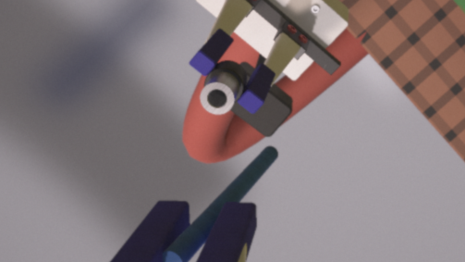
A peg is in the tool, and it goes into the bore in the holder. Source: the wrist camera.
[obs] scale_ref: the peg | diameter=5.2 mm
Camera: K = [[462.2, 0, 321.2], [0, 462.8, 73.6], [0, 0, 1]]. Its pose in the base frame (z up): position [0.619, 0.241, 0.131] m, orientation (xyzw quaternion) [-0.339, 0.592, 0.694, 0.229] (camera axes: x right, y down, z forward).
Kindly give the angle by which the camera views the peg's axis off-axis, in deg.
30.7
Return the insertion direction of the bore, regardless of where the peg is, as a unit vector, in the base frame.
[0.03, 0.99, -0.10]
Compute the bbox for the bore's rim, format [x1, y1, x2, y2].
[207, 89, 226, 107]
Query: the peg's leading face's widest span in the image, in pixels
16
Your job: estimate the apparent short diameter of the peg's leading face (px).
14
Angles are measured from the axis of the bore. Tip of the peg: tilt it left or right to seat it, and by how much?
Left by 16.2°
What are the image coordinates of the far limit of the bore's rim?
[214, 106]
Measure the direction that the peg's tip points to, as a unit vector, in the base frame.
[-0.19, 0.94, -0.27]
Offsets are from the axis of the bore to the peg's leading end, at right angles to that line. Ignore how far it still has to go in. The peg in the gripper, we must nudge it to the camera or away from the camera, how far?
To the camera, 6.9 mm.
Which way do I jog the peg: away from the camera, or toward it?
toward
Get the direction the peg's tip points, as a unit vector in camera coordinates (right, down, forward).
[0.25, -0.22, 0.94]
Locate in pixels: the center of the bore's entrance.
[217, 98]
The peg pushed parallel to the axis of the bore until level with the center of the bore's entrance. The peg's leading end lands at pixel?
[273, 136]
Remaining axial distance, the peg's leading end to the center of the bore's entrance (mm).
13.5 mm
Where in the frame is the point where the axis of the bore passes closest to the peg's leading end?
[209, 113]
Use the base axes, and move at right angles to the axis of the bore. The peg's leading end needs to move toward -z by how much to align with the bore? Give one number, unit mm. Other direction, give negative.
-4.7
